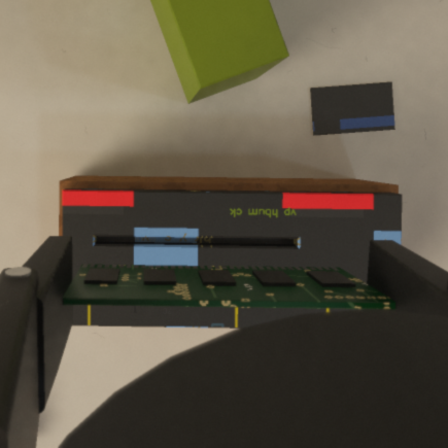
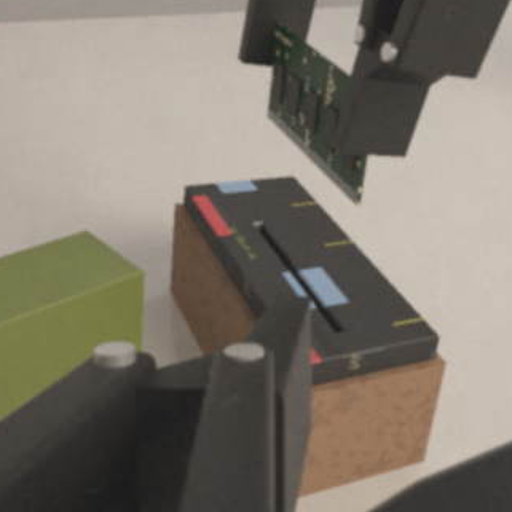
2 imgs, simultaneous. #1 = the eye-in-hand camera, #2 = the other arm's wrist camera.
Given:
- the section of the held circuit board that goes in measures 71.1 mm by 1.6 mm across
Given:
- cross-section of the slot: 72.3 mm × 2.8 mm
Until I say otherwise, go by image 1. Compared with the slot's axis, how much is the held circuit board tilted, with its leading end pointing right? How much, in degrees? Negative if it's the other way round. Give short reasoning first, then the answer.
Leading end at x=210, y=268
30 mm back along its center line: x=225, y=297
If it were straight, that would be at x=224, y=297
The difference has a component of 1.3 px right
At about 4.51 px/mm, that's 1.3 / 4.51 = 0.3 mm
Its back end leans asin(0.3 / 30) = 1° that way, so its leading end points left
Answer: -1
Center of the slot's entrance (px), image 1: x=196, y=241
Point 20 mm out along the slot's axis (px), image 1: x=201, y=251
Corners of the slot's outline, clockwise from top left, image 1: x=95, y=236, x=297, y=239, x=297, y=247, x=95, y=244
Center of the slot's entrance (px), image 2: x=295, y=272
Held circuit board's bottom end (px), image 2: x=309, y=157
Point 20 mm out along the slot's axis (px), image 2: x=301, y=222
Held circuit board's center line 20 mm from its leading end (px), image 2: x=316, y=100
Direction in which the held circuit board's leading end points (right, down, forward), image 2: [-0.14, 0.90, 0.41]
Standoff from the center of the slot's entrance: 44.4 mm
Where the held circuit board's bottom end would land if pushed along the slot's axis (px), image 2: x=294, y=271
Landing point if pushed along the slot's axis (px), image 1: x=197, y=241
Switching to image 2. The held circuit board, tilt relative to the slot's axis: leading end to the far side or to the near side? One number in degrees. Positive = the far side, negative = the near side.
0
